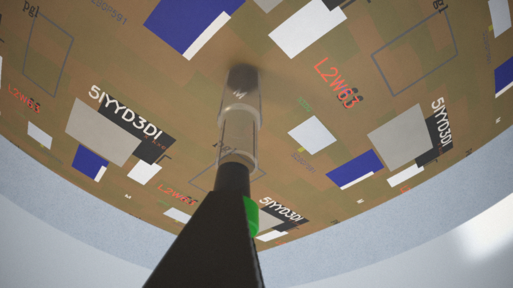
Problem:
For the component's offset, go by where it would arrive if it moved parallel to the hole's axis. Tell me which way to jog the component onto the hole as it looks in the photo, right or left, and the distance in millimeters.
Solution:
Right, 1.7 millimeters
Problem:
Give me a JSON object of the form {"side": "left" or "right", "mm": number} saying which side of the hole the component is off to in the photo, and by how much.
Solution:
{"side": "left", "mm": 1.7}
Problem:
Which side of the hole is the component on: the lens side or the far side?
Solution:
the far side
